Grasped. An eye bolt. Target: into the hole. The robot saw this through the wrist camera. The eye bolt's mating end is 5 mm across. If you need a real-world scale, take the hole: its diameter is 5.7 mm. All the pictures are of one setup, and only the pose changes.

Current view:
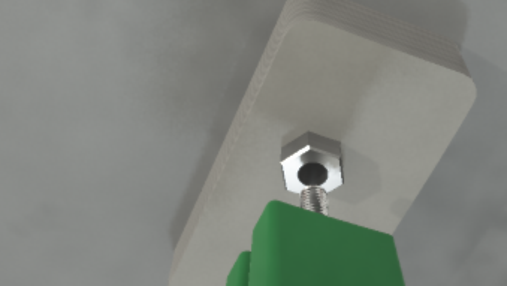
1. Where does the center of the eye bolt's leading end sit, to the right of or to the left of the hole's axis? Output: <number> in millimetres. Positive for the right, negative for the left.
0.0

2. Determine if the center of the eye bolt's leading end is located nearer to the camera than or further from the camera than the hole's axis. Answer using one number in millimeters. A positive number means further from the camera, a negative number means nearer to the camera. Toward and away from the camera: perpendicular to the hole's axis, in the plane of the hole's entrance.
0.0

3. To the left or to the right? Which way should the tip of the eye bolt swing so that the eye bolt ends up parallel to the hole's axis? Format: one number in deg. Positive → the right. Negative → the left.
0

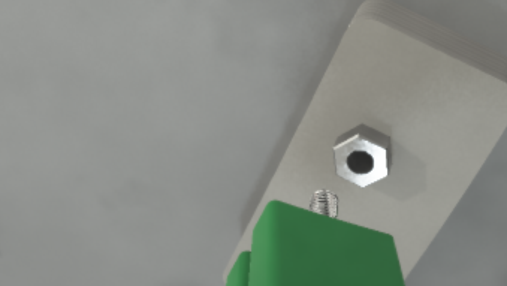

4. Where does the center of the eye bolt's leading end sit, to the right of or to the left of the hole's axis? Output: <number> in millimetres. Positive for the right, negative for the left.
-3.8

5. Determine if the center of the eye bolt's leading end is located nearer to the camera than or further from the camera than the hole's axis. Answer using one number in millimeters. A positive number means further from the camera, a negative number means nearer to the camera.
-1.6

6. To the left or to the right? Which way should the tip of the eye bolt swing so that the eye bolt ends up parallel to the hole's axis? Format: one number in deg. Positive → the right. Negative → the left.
8

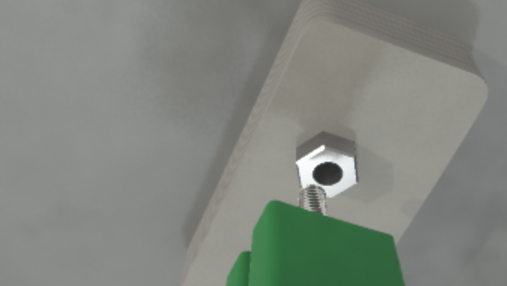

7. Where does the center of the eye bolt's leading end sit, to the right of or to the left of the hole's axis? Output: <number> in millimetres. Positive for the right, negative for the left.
-2.9

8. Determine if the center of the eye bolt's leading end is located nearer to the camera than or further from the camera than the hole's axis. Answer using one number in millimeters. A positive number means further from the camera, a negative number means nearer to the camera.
-1.5

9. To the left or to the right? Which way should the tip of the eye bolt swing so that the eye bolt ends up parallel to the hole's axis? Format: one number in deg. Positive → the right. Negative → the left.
1

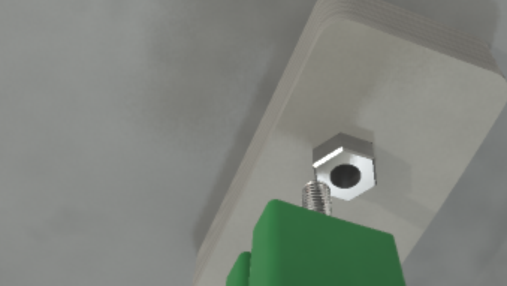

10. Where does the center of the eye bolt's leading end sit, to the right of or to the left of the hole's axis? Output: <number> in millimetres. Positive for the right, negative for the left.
-5.2

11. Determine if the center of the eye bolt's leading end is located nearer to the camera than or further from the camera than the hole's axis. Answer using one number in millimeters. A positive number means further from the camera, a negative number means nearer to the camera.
-0.8

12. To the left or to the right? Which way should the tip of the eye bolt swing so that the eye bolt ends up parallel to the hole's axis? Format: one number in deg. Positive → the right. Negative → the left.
-2

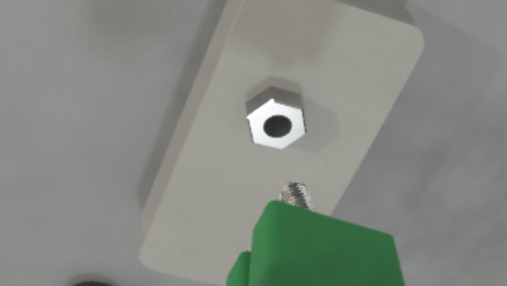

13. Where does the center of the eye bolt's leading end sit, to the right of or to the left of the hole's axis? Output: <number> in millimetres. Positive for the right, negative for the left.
0.8

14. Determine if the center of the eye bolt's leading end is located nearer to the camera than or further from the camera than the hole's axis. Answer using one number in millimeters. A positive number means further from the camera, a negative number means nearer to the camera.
0.8

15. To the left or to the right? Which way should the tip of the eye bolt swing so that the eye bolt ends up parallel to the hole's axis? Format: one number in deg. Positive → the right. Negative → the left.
4

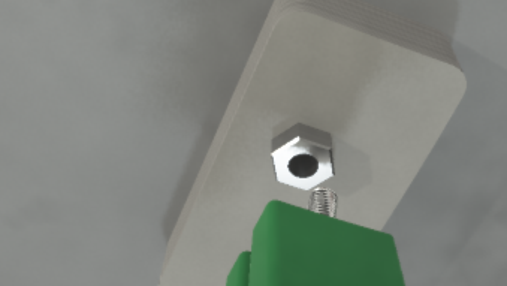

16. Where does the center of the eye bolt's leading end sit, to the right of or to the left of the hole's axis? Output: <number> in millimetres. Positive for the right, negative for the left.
3.4

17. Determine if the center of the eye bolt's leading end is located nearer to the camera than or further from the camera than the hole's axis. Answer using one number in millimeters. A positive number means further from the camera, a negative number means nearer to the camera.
1.6

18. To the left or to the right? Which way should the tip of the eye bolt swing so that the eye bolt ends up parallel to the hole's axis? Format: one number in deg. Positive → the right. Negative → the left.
-6

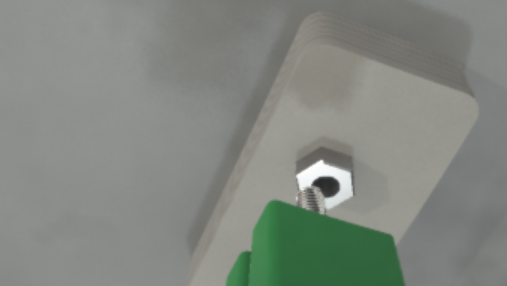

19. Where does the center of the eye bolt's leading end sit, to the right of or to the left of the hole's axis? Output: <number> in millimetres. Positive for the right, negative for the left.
-2.9

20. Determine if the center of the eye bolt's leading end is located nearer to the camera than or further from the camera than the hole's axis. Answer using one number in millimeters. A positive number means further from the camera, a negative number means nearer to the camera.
-7.4

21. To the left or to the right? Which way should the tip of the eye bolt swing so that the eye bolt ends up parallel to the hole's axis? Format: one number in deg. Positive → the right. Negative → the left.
2

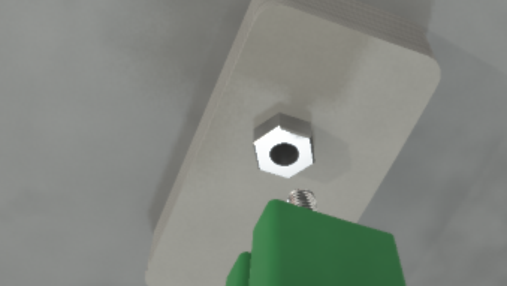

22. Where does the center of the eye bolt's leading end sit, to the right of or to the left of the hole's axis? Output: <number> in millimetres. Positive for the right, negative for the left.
2.6

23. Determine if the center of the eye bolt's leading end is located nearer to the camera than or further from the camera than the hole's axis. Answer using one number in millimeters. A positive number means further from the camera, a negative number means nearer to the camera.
1.0

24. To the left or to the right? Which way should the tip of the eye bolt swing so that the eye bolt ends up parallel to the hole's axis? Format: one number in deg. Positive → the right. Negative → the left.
5
